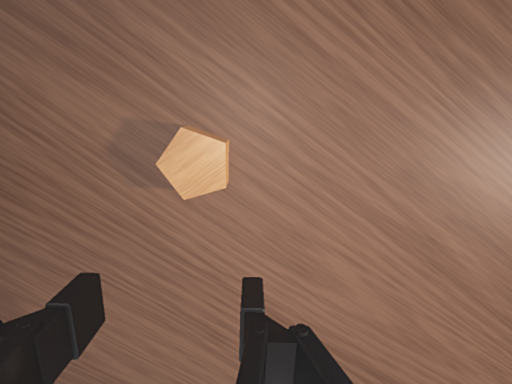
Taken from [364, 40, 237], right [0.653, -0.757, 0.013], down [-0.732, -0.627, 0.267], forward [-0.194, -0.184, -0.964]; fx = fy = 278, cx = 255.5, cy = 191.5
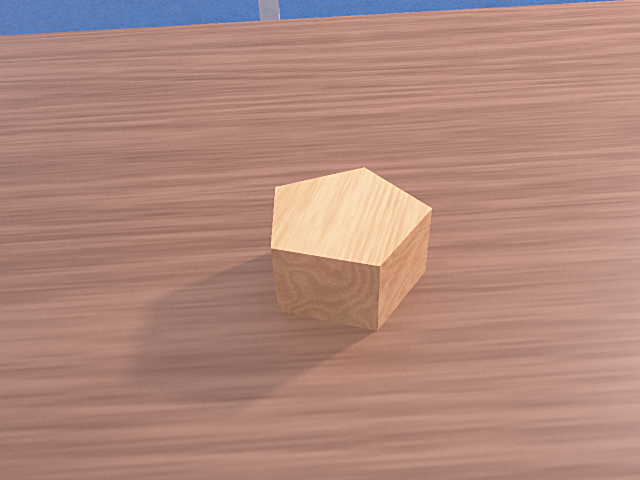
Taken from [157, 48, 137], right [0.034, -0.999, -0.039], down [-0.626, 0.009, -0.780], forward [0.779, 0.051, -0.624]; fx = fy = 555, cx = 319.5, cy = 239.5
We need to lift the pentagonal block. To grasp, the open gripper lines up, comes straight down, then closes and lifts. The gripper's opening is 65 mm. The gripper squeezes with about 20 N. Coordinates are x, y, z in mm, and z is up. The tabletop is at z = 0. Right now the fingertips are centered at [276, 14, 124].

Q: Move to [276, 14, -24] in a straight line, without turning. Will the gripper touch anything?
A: Yes
